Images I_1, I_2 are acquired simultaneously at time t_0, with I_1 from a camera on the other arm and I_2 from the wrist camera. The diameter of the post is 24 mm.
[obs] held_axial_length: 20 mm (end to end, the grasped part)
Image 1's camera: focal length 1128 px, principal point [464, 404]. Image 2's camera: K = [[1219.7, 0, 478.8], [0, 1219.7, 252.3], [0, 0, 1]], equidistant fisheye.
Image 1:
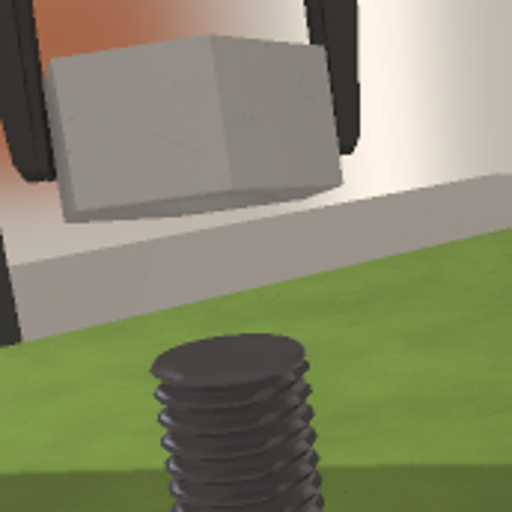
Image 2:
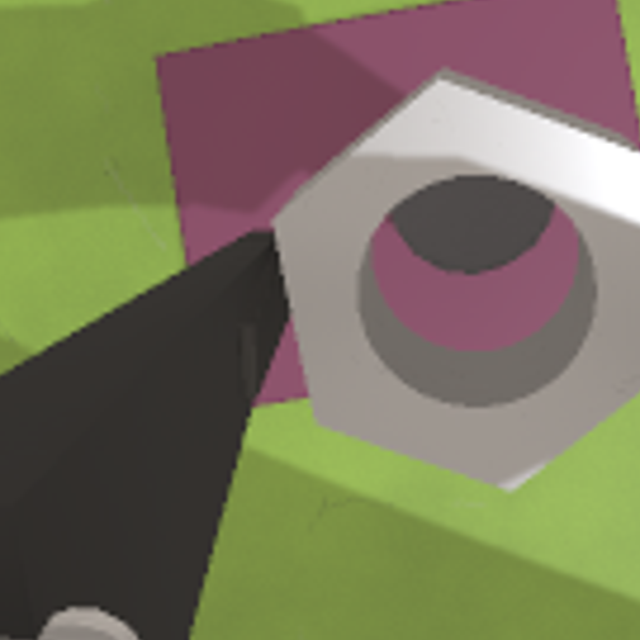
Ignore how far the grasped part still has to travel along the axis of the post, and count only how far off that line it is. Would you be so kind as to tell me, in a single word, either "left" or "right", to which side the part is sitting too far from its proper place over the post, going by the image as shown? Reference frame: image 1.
left

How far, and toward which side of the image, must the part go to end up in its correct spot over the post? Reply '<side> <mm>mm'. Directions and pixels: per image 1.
right 1mm

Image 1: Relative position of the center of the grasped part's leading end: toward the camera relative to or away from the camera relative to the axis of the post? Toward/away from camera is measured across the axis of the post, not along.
away

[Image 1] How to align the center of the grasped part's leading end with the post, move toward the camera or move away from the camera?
toward

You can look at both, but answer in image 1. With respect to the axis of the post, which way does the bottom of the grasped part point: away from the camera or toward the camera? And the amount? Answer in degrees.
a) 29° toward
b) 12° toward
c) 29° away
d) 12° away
b

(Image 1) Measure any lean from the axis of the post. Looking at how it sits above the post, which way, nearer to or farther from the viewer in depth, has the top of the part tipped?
Away from the viewer

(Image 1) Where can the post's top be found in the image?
[228, 352]

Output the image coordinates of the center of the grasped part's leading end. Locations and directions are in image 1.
[201, 205]

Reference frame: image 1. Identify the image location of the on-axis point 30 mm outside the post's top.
[201, 151]

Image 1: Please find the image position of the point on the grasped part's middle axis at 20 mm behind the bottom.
[181, 70]

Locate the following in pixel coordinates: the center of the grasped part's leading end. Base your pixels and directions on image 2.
[475, 252]

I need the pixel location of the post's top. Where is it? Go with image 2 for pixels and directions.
[470, 187]

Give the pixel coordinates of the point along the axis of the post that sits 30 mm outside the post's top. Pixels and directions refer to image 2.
[468, 173]

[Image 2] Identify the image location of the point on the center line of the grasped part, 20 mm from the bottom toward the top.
[477, 292]

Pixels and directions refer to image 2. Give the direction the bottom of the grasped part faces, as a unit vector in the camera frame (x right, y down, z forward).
[-0.01, -0.21, 0.98]

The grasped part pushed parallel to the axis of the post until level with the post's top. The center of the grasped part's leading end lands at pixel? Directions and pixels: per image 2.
[475, 252]

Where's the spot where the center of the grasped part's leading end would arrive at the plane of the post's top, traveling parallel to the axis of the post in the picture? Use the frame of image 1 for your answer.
[220, 339]

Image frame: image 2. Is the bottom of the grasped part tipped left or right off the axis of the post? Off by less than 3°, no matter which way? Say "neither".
neither
